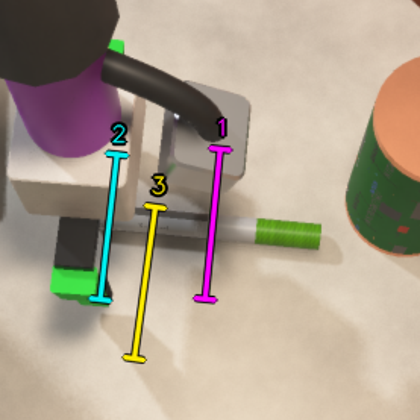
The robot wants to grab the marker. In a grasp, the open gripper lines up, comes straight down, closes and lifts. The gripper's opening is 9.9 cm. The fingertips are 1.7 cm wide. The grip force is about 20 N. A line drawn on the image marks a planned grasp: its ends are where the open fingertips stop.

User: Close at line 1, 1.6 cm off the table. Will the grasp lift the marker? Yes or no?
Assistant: No
